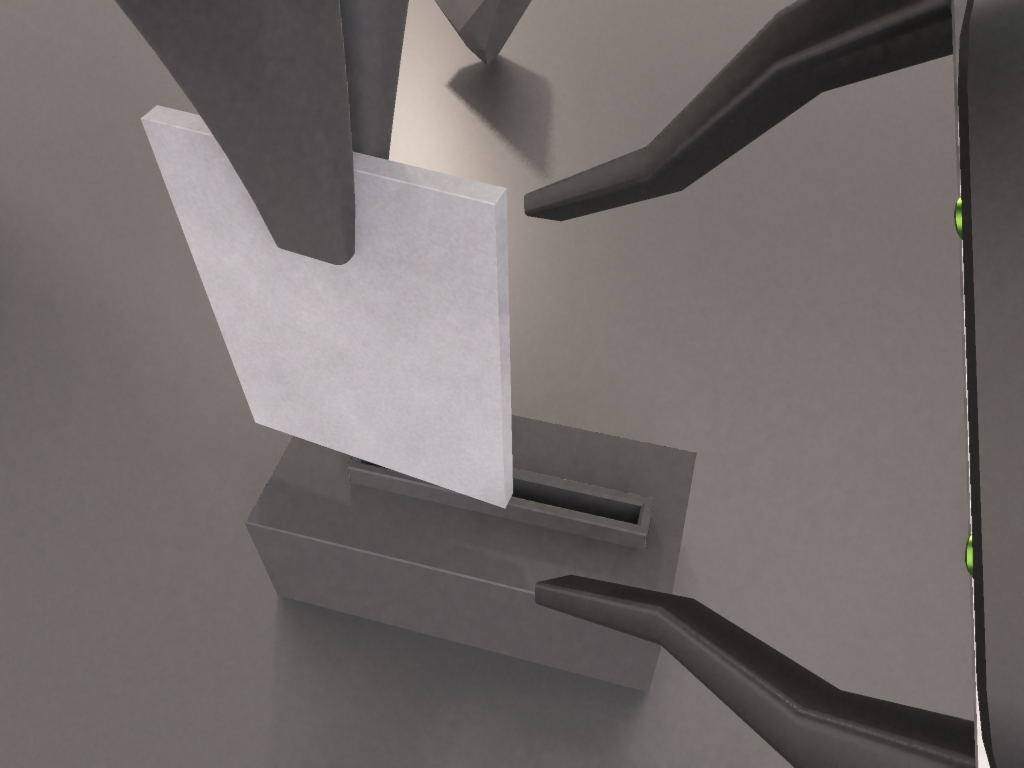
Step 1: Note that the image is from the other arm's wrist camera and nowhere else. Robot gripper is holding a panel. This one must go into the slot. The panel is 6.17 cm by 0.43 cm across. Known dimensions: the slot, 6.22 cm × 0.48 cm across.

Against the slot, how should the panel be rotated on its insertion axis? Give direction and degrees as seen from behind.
Anticlockwise 7°

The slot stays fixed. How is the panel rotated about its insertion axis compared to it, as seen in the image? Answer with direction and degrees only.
clockwise 7 degrees

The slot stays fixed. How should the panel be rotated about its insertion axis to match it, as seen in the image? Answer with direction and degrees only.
counterclockwise 7 degrees

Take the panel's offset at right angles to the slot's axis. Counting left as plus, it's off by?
24.7 mm

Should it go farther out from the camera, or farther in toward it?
Farther in toward the camera, 9.5 mm.

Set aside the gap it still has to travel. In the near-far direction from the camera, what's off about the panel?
It's too far from the camera.
